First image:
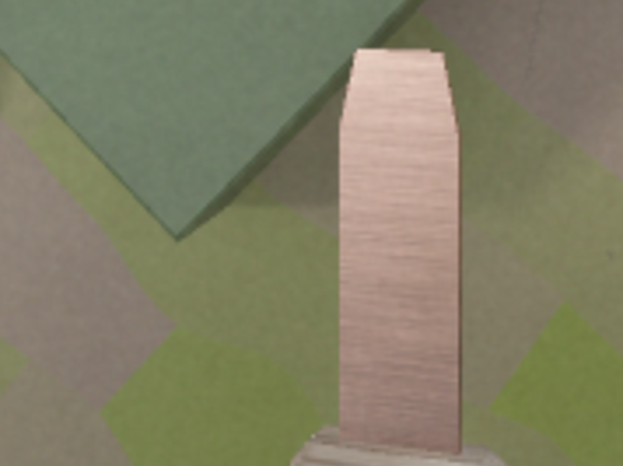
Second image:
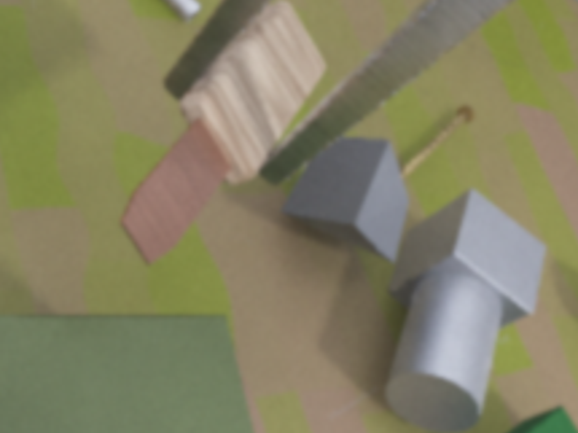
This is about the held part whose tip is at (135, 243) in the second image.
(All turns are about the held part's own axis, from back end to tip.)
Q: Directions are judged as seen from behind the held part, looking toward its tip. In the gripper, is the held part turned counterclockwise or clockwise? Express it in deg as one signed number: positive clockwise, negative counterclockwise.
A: -19
